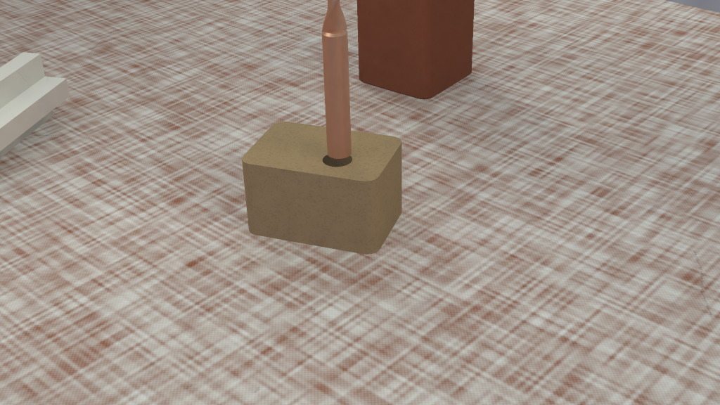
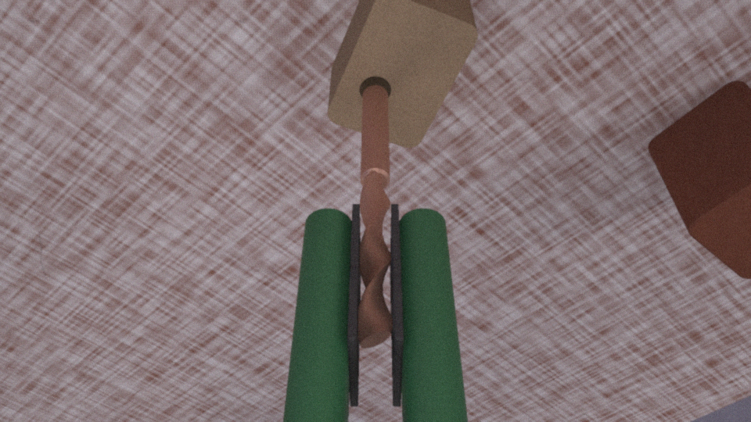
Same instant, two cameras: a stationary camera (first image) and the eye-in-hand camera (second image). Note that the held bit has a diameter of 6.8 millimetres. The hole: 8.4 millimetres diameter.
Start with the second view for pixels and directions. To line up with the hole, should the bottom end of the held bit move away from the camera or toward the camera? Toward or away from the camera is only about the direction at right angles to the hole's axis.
Toward
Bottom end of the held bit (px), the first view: x=339, y=155
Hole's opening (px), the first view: x=337, y=159
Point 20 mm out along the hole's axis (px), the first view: x=334, y=94
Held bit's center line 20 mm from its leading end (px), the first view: x=336, y=89
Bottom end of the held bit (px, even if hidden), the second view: x=375, y=94
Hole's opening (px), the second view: x=375, y=90
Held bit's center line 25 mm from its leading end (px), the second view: x=375, y=150
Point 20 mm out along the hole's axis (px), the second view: x=375, y=133
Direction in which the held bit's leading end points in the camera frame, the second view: [0.00, -0.66, 0.76]
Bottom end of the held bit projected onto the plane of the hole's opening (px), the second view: x=375, y=92
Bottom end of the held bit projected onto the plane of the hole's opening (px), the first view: x=339, y=159
